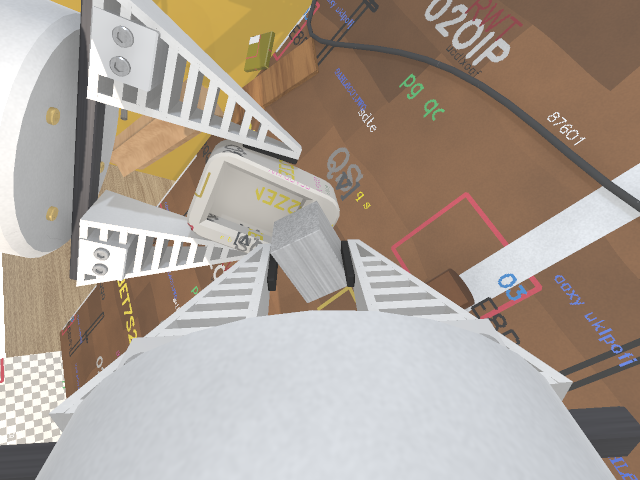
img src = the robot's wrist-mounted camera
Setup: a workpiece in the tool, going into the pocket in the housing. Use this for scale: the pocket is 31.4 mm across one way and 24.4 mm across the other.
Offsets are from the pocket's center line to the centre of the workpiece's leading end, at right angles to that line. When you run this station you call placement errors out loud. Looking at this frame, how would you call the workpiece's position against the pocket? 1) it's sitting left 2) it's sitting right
2
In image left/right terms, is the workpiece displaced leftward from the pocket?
No
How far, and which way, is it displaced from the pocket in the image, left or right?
21 mm right
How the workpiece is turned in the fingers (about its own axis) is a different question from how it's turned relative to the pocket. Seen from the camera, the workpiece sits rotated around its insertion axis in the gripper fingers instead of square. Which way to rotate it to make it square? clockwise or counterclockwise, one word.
clockwise
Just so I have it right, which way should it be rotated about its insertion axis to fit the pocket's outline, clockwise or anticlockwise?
Anticlockwise
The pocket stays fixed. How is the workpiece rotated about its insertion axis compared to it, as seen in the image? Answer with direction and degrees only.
clockwise 34 degrees
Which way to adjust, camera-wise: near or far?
Near.
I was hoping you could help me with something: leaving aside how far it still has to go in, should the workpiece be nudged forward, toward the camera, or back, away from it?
forward
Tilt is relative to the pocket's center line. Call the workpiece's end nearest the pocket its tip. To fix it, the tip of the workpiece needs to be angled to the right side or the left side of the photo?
It needs to be angled to the left side.
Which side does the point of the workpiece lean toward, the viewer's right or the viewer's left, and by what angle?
The viewer's right, 2°
